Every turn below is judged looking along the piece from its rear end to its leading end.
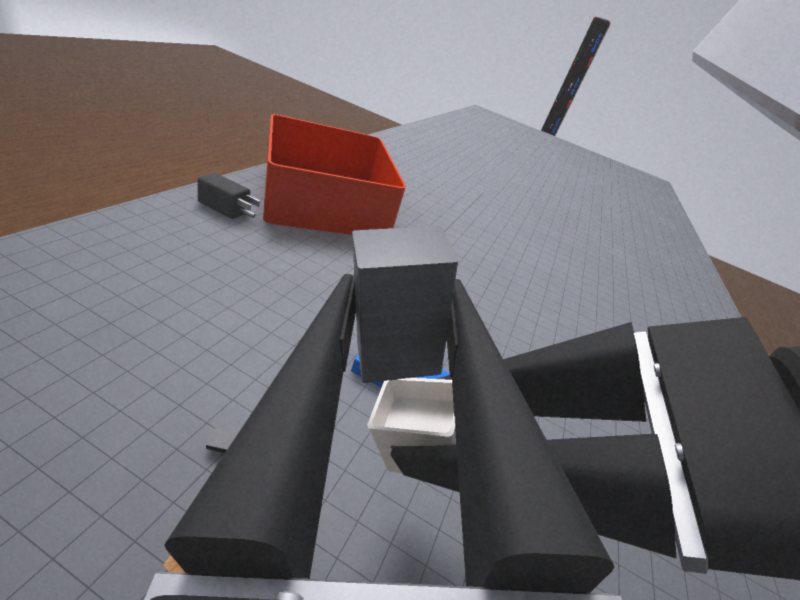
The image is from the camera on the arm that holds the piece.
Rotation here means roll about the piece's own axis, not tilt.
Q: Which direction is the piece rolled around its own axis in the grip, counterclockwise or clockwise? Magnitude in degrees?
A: 11 deg counterclockwise
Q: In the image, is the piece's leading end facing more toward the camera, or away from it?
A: away
